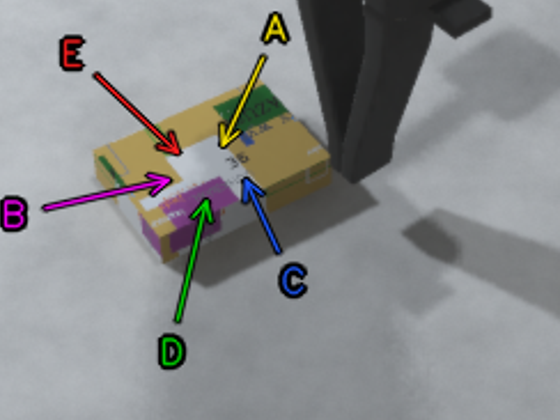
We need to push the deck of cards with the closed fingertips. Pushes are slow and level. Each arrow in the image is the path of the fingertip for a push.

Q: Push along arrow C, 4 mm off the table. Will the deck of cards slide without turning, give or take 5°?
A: No.
